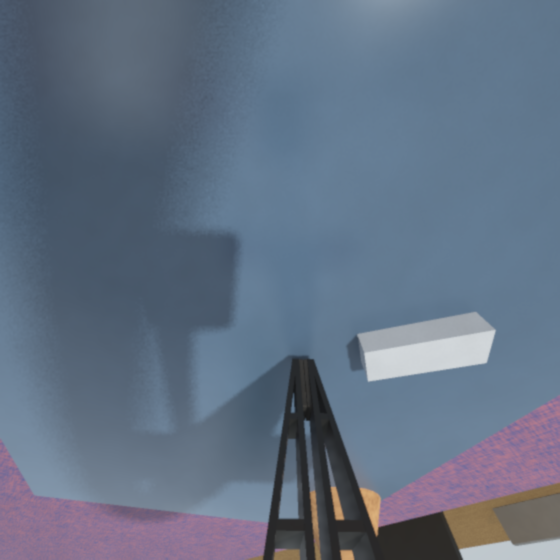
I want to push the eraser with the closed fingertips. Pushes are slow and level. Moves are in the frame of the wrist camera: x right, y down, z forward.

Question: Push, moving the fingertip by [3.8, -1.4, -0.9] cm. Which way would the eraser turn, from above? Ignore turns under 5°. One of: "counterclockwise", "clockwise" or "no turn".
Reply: clockwise

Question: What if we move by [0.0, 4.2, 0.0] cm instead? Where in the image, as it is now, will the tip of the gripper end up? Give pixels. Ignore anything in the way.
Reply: [302, 448]

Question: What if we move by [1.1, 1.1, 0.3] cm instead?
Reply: [323, 384]
